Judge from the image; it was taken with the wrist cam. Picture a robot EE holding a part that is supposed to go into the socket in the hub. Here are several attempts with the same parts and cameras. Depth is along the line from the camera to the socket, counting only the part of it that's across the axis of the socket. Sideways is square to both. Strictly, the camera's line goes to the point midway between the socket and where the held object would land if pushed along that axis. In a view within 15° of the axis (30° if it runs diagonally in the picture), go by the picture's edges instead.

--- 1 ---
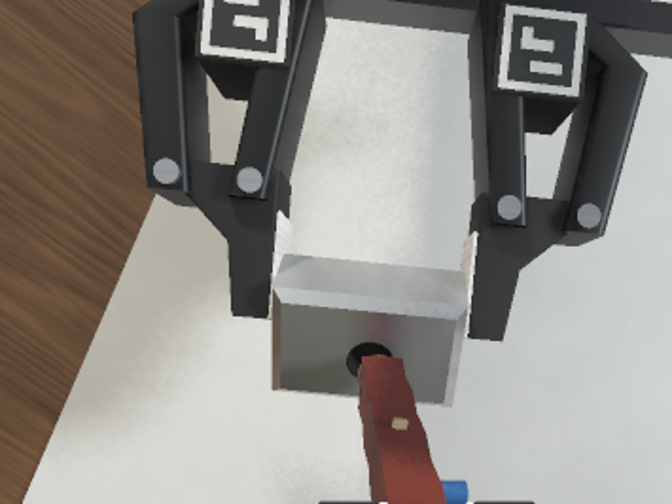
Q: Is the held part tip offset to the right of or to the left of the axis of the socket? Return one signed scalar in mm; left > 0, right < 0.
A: -1.6
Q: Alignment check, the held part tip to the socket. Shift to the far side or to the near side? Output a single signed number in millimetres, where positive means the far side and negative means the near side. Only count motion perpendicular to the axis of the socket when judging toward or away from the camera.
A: 0.3
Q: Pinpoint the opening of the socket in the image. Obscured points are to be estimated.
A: [370, 362]

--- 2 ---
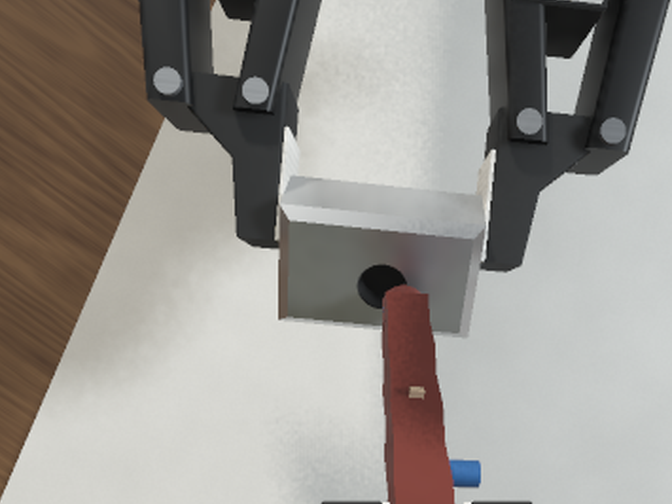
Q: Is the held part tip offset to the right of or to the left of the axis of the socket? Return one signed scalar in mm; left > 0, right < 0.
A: -4.0
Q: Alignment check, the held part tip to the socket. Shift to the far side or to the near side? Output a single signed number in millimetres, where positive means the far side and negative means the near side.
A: -1.1
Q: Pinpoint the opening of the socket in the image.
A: [382, 287]

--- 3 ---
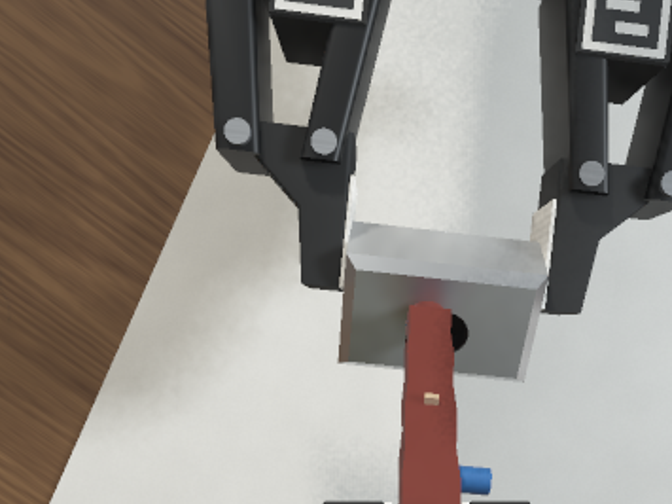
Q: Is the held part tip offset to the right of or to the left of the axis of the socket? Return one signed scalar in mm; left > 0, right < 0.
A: 2.9
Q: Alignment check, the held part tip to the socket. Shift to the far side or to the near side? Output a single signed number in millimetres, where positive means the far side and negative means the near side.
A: 3.5
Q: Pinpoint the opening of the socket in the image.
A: [443, 333]

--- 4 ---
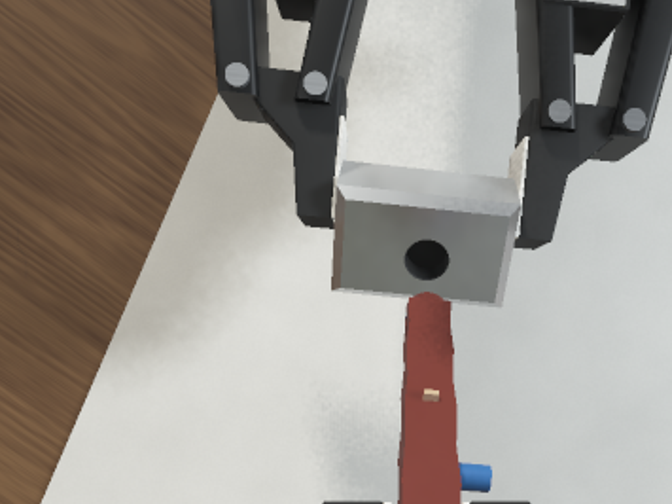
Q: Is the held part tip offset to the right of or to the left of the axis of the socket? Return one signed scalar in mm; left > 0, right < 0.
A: 0.0
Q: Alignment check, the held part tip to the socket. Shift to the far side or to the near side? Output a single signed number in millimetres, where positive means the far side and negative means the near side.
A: 0.0
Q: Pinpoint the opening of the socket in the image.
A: [426, 260]

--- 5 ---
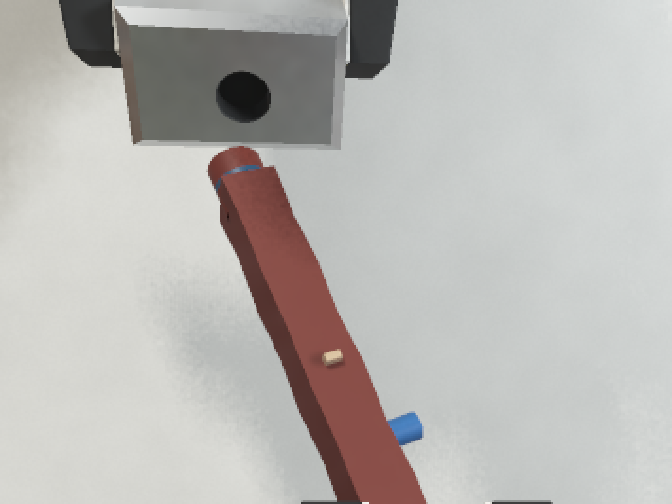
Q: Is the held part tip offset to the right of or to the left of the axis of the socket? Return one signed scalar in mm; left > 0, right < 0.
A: 2.0
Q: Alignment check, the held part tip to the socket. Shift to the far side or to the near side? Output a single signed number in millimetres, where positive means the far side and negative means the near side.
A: 3.4
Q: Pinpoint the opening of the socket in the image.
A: [243, 97]

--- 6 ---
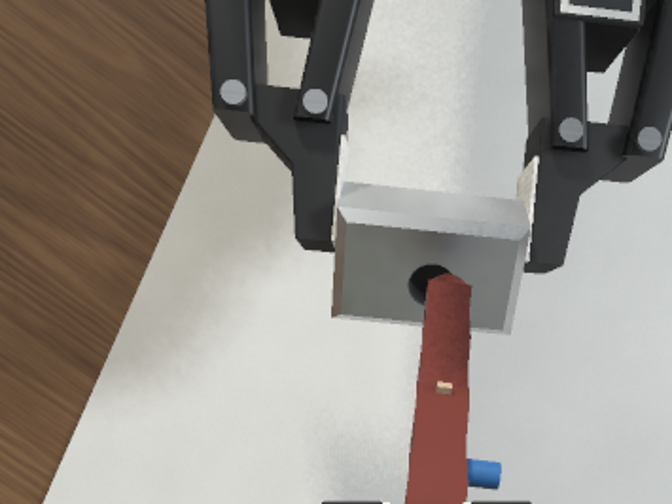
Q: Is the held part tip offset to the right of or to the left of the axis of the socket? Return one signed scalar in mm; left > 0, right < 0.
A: -2.9
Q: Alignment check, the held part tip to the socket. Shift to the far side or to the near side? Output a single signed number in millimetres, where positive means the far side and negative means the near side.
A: 4.2
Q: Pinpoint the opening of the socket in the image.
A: [431, 285]

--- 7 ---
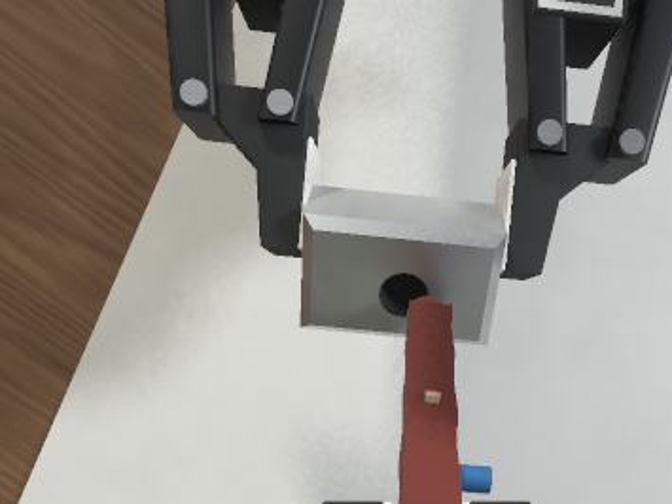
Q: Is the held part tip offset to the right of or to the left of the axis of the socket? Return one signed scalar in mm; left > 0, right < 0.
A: -4.5
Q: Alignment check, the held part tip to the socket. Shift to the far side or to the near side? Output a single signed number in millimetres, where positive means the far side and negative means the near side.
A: -1.5
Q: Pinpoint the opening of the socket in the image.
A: [403, 295]

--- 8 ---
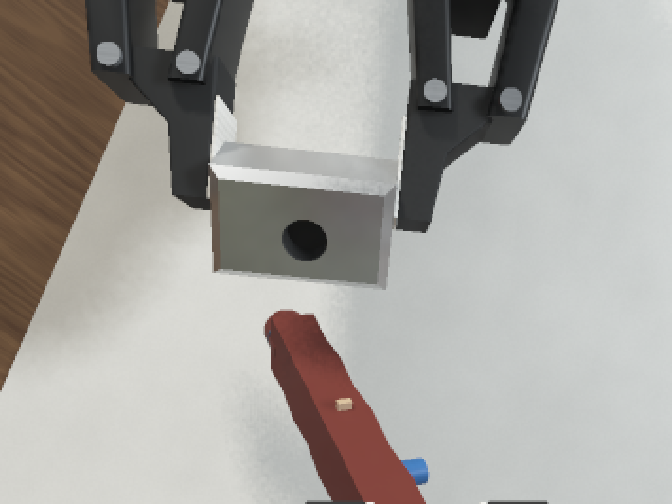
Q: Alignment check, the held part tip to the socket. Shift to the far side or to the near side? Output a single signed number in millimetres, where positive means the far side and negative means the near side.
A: -4.8
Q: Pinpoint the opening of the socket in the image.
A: [304, 240]
